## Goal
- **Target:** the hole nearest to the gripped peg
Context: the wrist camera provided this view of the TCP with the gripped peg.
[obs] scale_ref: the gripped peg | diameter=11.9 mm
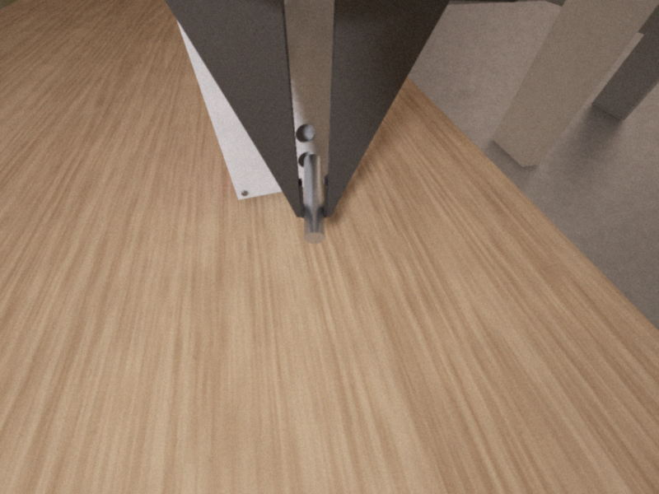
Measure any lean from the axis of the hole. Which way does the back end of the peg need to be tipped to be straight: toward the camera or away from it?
The back end needs to be tipped toward the camera.
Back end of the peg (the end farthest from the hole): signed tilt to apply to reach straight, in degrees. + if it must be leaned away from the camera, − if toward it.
-3°
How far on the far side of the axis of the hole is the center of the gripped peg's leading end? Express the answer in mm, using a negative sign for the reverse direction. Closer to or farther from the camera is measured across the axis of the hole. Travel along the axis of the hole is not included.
-2.2
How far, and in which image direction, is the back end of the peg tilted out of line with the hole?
16° to the left
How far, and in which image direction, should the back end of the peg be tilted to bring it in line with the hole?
16° to the right
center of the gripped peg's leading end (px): [312, 161]
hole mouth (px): [307, 160]
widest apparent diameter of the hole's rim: 18 px
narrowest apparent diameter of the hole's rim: 15 px
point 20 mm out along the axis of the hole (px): [314, 177]
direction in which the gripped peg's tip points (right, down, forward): [-0.05, -0.87, 0.50]
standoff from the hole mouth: 6.6 mm
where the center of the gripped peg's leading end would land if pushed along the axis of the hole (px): [310, 155]
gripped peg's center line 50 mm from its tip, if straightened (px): [336, 212]
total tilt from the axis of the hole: 16°
